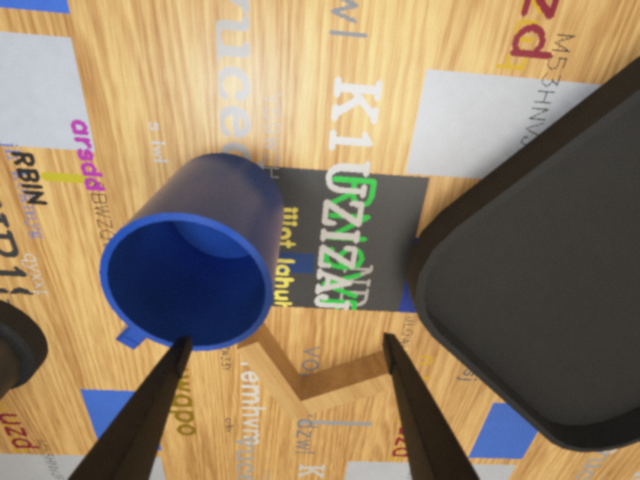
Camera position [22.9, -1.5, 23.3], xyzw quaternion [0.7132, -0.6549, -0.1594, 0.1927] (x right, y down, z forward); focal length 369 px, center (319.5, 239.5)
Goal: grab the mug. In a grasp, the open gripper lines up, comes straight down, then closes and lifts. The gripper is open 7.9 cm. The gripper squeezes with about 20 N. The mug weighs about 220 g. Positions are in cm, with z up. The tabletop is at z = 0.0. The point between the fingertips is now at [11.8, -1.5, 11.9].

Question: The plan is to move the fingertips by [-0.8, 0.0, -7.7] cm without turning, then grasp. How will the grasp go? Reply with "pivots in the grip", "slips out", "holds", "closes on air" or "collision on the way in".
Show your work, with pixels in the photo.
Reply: Open fingertips: [228, 259] and [358, 258]
Their height above the table: 4.2 cm
Way in: clear.
The fingers overlap it by 4.9 cm from their tips.
Width at the pads: 0.4 cm
Once gripped, the pads press on it head-on.
Weight: about 220 g
Center of mass: [207, 243], 4.1 cm horizontally from the middle of where it's gripped
The pads can hold that.
Answer: holds

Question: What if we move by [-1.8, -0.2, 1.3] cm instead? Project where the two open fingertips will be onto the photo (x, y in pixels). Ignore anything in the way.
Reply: [191, 399] and [386, 395]

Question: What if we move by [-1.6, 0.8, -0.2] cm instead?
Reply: [176, 365] and [356, 362]

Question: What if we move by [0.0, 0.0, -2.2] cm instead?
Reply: [204, 307] and [374, 304]

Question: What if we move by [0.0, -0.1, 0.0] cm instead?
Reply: [195, 341] and [385, 338]

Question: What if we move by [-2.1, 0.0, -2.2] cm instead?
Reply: [207, 340] and [367, 338]

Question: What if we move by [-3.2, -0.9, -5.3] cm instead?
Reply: [236, 316] and [371, 314]

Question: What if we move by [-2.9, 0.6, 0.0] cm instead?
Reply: [183, 388] and [358, 385]

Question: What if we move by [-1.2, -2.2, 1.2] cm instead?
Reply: [241, 389] and [436, 385]
